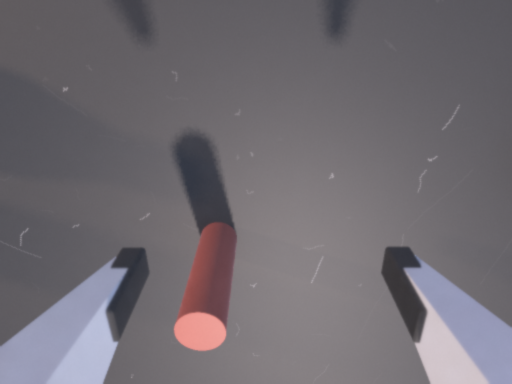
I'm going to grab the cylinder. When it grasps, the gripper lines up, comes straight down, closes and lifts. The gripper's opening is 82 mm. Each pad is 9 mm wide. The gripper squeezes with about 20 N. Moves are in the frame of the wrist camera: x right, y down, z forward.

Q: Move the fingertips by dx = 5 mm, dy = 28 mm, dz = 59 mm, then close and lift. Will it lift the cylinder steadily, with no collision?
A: No.

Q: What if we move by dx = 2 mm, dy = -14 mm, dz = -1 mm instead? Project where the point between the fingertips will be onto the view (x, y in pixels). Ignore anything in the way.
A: (270, 220)

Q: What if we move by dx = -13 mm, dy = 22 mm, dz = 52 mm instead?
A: (236, 285)

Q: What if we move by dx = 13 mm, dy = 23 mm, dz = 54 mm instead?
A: (287, 286)

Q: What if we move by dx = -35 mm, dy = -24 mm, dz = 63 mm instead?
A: (194, 192)
